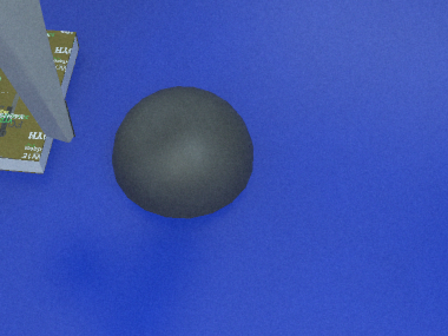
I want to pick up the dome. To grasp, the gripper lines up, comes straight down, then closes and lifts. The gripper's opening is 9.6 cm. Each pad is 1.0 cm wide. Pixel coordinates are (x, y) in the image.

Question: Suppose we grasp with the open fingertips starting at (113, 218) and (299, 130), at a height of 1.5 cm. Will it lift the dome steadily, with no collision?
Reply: No
